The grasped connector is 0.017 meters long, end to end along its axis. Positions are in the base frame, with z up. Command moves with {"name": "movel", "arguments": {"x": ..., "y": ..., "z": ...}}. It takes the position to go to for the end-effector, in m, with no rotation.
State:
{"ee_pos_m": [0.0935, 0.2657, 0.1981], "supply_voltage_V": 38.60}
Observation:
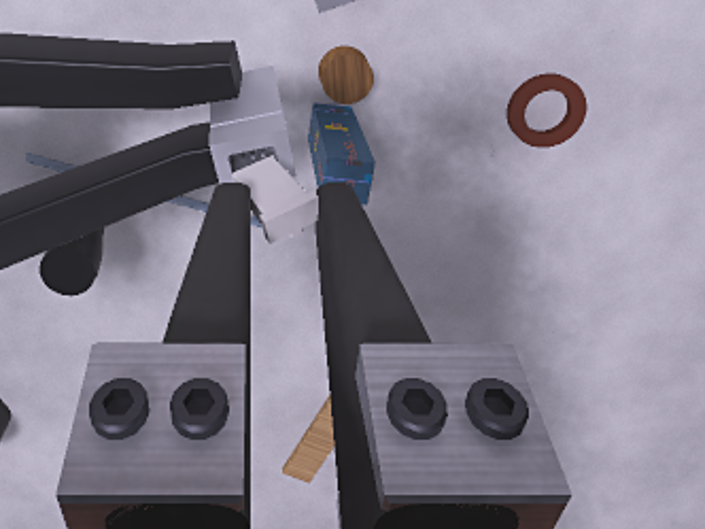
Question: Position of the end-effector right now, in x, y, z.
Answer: [0.0935, 0.2657, 0.1981]
